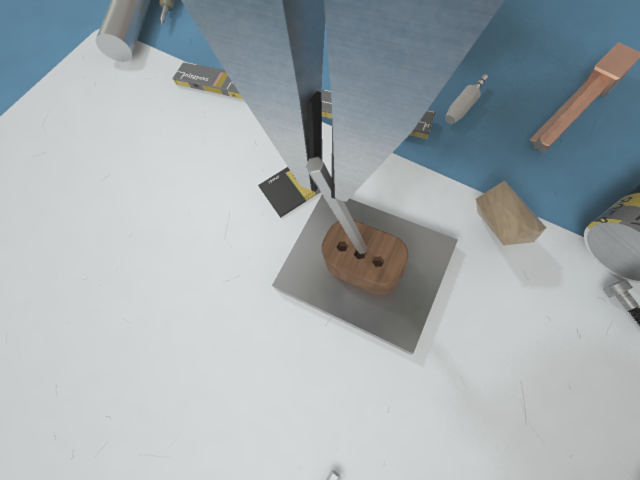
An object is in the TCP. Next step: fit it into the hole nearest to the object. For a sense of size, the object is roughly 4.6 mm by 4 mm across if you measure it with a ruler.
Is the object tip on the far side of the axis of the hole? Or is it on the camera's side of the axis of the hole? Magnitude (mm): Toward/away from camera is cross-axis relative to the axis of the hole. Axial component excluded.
Far side, 2 mm
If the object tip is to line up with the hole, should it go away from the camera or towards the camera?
Towards
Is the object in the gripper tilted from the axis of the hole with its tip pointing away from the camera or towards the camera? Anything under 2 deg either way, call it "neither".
Away
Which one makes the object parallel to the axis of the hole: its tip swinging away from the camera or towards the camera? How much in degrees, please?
Towards, 4 deg
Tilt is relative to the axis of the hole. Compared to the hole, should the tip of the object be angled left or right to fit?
Left.
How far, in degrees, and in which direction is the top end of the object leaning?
8° to the left
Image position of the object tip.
x=362, y=249
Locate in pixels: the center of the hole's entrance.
x=360, y=253
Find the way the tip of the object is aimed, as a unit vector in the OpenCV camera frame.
[0.25, 0.30, 0.92]
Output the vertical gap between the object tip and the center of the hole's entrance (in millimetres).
0 mm
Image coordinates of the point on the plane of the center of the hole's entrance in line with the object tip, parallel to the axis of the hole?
x=362, y=249
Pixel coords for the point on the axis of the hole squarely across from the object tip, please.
x=360, y=253
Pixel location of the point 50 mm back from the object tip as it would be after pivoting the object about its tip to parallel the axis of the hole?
x=359, y=189
